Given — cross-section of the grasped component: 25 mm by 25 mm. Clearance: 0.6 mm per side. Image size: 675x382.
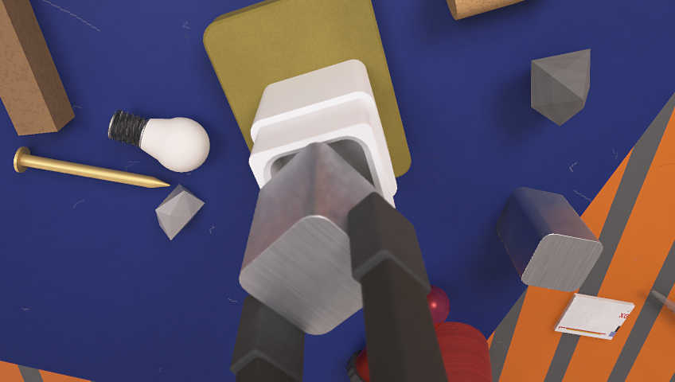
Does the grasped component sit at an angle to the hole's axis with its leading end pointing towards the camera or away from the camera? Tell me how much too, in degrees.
Away, 1°
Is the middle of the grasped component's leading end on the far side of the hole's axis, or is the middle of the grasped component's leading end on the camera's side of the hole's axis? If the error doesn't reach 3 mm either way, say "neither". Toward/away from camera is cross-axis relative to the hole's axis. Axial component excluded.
neither
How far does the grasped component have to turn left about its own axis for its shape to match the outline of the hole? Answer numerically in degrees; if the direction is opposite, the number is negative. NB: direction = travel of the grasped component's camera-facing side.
-28
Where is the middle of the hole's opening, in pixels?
[326, 192]
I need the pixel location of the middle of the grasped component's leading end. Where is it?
[318, 195]
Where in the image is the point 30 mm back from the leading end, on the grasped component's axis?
[316, 265]
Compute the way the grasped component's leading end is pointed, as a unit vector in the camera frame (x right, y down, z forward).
[-0.02, -0.50, 0.87]
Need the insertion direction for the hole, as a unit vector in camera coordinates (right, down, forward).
[-0.02, -0.51, 0.86]
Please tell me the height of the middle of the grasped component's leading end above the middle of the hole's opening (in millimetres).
2 mm
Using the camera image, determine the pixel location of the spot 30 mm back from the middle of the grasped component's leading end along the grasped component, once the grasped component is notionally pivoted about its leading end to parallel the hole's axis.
[316, 266]
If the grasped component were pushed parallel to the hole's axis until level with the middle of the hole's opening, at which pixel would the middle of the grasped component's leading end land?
[318, 191]
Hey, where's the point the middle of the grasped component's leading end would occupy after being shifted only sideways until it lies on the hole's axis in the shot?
[326, 196]
